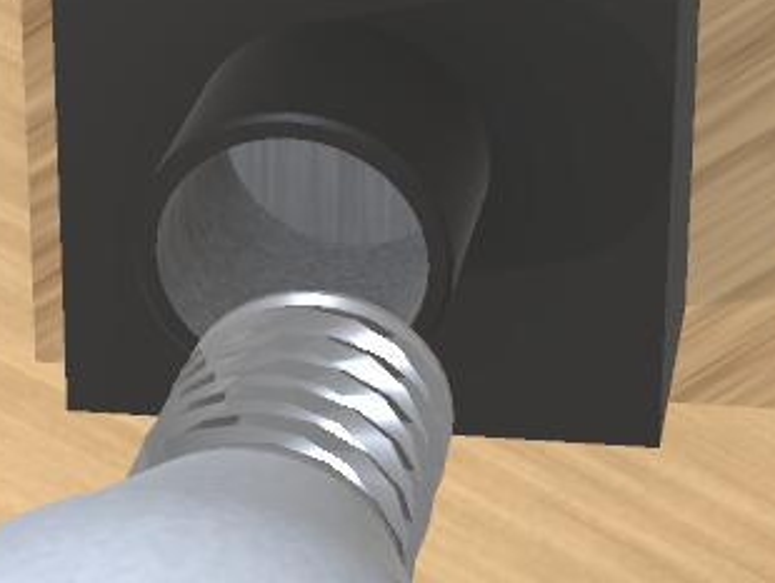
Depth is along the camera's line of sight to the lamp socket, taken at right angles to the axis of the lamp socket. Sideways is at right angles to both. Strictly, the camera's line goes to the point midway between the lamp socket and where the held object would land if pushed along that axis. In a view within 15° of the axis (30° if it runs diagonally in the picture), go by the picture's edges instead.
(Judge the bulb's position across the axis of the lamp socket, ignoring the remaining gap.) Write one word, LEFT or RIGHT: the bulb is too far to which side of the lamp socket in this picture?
RIGHT

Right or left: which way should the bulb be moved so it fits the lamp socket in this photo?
left

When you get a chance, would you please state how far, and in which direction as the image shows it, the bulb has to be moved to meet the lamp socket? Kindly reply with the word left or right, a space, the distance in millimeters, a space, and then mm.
left 5.1 mm
